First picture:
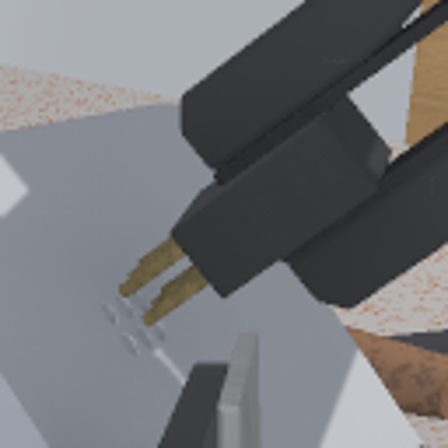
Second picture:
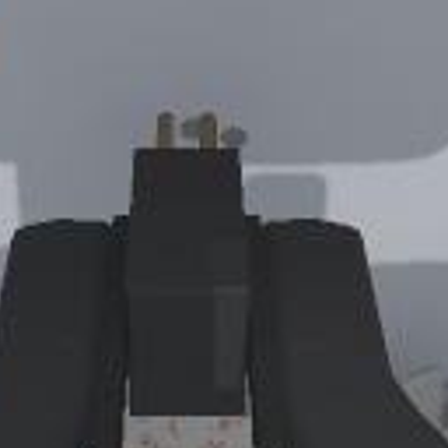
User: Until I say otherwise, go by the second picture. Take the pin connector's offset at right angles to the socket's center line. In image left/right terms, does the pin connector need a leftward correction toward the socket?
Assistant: No
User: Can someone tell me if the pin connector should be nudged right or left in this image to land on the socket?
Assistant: It should be nudged right.
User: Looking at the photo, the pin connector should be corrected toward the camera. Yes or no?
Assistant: No
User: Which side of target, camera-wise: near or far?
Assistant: Near.
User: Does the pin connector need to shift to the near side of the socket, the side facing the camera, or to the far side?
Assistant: far
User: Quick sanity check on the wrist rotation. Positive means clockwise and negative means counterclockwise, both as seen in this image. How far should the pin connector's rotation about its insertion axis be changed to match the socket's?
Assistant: 14°
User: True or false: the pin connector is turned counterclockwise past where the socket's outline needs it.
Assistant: True
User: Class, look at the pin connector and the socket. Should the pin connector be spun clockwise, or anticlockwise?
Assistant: clockwise
